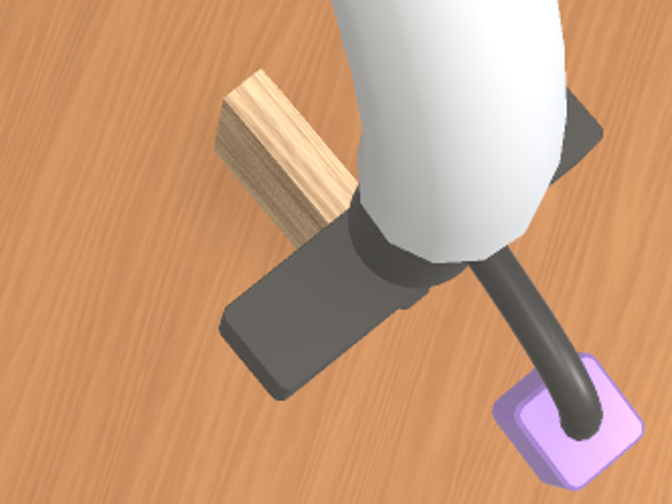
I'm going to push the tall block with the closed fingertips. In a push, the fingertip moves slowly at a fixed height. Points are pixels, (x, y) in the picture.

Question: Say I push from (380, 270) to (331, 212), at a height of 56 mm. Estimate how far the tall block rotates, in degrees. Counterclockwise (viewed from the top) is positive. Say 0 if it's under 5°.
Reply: 0
